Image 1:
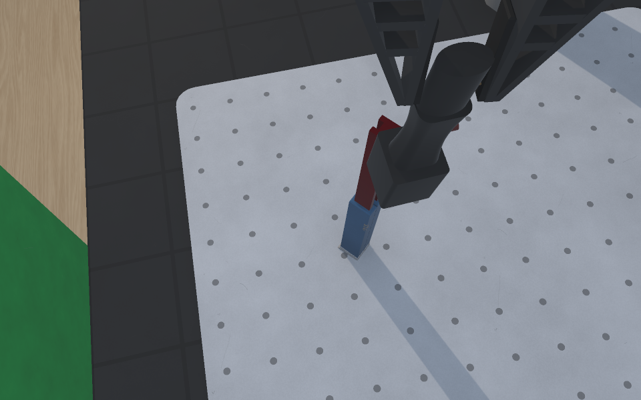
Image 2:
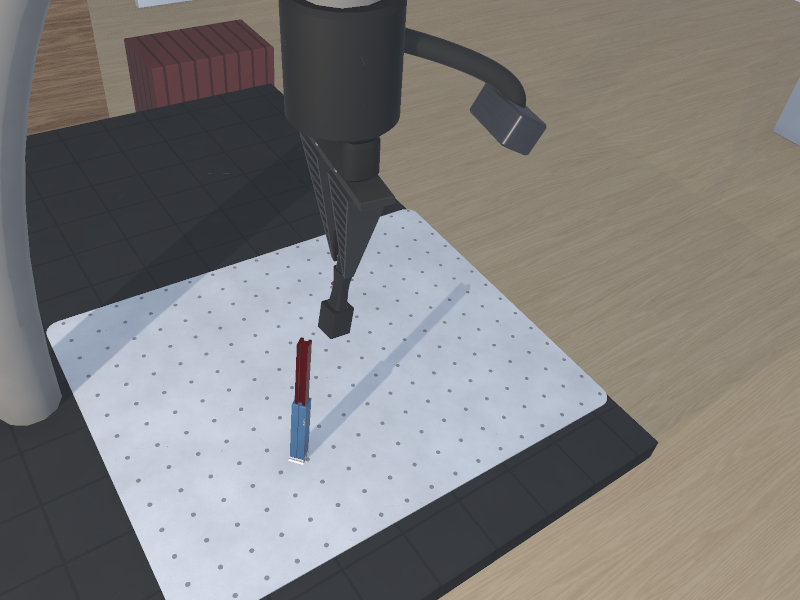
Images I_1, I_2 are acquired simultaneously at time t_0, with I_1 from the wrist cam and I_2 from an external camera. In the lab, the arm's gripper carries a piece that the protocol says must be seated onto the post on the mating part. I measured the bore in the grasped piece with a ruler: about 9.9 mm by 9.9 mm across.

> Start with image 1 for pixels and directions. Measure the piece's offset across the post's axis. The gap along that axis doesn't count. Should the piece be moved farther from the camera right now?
Yes
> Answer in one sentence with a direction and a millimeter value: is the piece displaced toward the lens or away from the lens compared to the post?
It is displaced 22.5 mm toward the lens.
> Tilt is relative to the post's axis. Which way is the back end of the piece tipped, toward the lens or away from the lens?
Toward the lens
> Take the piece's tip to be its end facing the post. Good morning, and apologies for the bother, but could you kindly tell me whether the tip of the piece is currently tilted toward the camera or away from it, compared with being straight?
Away
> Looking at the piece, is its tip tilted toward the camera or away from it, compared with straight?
away
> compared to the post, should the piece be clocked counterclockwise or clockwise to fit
counterclockwise
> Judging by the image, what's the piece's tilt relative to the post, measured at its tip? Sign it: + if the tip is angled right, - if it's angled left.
-4°
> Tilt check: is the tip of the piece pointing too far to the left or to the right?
left
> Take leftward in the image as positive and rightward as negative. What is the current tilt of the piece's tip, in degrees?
4°
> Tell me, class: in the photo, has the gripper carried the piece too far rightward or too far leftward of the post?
It has carried it too far rightward.
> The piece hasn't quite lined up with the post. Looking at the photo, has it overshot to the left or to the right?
It has overshot to the right.
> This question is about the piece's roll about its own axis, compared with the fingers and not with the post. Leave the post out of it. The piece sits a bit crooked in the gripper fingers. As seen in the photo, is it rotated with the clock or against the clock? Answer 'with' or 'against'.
against
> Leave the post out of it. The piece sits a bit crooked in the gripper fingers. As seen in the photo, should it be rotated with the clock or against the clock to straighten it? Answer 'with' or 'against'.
with
